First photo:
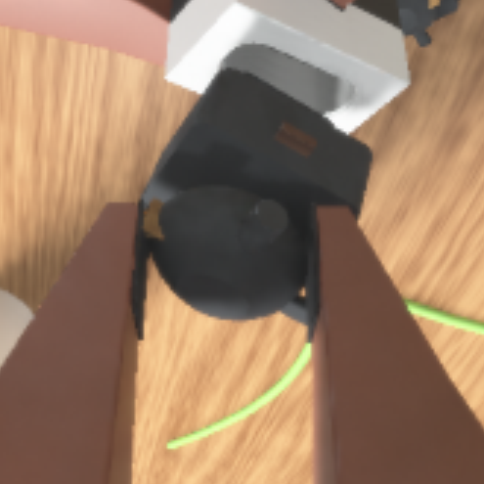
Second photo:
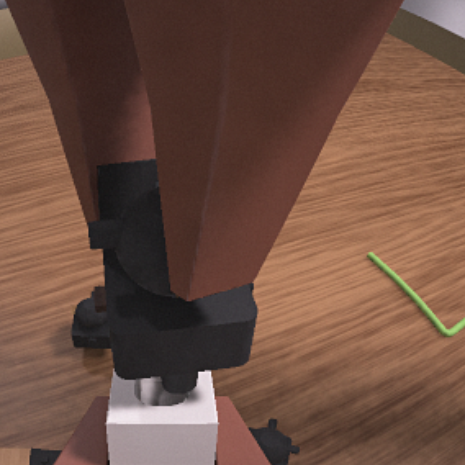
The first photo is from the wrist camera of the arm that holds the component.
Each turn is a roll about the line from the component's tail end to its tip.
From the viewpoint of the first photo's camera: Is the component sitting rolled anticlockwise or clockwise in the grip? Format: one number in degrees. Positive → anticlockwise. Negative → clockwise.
-26
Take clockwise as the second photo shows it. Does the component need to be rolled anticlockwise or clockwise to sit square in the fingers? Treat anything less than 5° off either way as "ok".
anticlockwise
